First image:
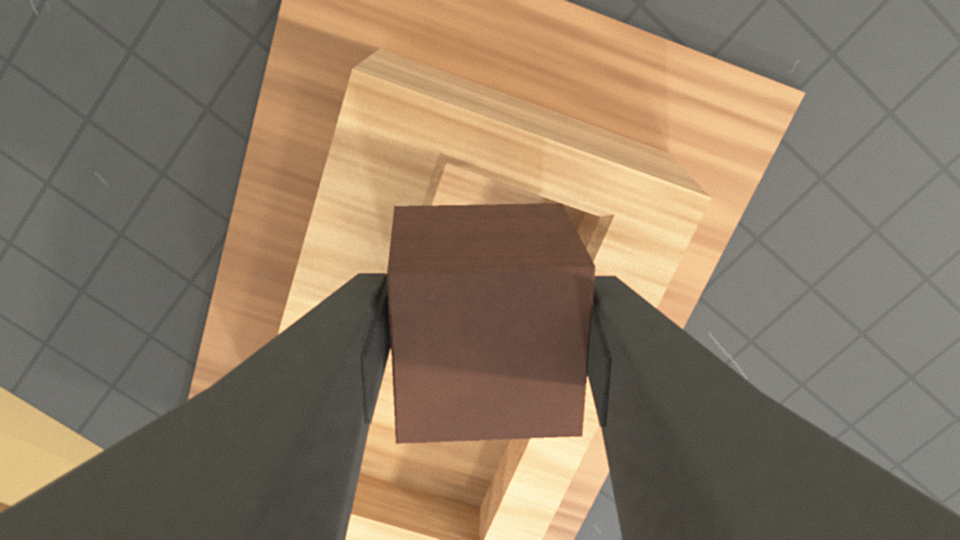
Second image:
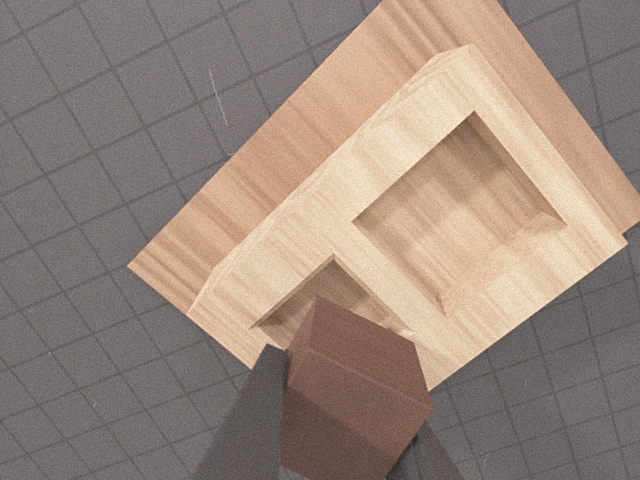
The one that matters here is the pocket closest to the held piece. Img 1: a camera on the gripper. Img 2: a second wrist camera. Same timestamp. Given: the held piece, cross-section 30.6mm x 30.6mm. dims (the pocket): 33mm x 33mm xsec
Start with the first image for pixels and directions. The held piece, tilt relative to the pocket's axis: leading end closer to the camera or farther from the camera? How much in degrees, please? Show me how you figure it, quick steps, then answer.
If it were straight, the held piece would be seen about 23° from end-on
It's seen about 25° from end-on
Its back end leans 25 - 23 = 2° farther from the camera, so its leading end points closer to the camera
Answer: 2 degrees closer
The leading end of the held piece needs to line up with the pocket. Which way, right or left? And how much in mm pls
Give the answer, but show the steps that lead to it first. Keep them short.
Leading end at (478, 279), pocket at (496, 265)
Gap along the axis ≈ 11.1 mm
Pushed straight in, it lands at (478, 258)
Its miss has a component of 17.4 px left
Scale that way ≈ 4.87 px/mm
Offset = 17.4 / 4.87 = 3.6 mm
Answer: 3.6 mm right
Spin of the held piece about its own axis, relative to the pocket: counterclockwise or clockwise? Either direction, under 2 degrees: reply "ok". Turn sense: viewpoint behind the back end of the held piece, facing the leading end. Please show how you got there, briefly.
Across its leading end, its midline runs from (399, 281) to (555, 278)
Matched to the pocket, that would run from (403, 257) to (550, 301)
So it's rolled about 19° counterclockwise
Answer: counterclockwise
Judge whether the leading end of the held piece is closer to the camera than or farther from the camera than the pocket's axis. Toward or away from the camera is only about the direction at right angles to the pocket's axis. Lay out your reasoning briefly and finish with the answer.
The first image: leading end at (478, 279), pocket at (496, 265)
The second image: leading end at (340, 360), pocket at (331, 331)
Let g be the gap along the axis, d the offset away from the first image's camera, and s the offset to the right in the first image
s ≈ -3.6 mm
In the first image it looks 2.6 mm out along the axis: 0.38 g + 0.93 d + 0.03 s = 2.6
In the second image it looks 8.4 mm out along the axis: 0.52 g - 0.75 d - 0.42 s = 8.4
Solving: g = 11.0 mm, d = -1.6 mm
Answer: closer
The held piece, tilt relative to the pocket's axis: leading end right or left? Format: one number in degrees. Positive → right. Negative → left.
-5
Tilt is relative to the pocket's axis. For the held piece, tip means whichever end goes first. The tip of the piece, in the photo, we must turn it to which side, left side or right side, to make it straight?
right
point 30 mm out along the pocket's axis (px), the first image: (497, 333)
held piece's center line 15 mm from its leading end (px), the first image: (484, 316)
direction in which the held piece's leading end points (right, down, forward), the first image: [-0.07, -0.41, 0.91]
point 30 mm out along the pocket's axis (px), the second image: (334, 395)
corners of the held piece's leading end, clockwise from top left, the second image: (318, 295), (411, 342), (361, 420), (272, 377)
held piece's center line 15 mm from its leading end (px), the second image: (339, 391)
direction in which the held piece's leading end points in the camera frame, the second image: [0.06, -0.27, 0.96]
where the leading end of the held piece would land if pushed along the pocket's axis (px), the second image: (339, 339)
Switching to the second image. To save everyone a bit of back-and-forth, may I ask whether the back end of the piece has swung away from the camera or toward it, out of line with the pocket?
Toward
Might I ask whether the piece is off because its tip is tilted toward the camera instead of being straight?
No
